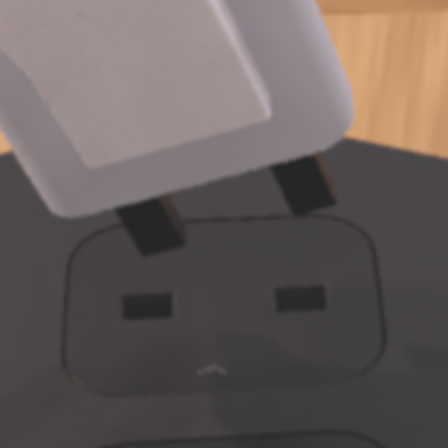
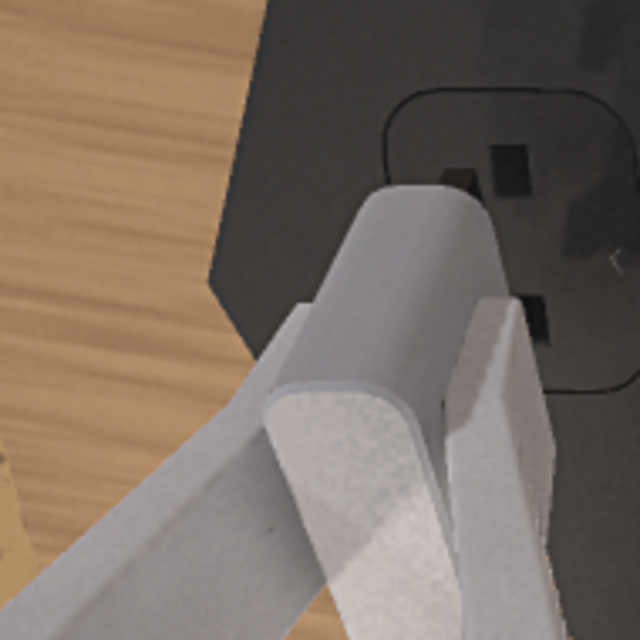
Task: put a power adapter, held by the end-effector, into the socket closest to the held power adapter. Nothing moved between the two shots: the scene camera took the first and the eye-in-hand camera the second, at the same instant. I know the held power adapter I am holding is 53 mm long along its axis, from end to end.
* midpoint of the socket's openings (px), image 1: (224, 300)
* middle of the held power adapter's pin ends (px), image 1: (240, 223)
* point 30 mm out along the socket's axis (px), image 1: (212, 138)
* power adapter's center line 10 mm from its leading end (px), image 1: (215, 175)
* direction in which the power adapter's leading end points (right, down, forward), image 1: [0.23, 0.63, 0.74]
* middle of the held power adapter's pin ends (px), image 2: (483, 258)
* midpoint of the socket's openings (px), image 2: (519, 247)
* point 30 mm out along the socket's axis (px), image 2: (445, 317)
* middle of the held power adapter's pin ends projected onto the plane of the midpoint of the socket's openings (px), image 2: (517, 227)
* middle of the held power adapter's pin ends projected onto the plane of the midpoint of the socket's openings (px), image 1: (244, 299)
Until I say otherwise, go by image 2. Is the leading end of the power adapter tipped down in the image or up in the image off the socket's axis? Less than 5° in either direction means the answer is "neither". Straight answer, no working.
up
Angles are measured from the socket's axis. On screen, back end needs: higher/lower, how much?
Higher, 17°
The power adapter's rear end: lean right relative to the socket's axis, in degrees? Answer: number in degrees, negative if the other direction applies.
4
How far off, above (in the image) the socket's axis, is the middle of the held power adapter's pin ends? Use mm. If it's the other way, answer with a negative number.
3
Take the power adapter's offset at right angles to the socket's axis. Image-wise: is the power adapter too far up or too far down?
Too far up
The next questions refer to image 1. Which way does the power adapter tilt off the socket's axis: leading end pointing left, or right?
right
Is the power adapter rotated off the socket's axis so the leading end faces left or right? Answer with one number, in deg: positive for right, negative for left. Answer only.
17
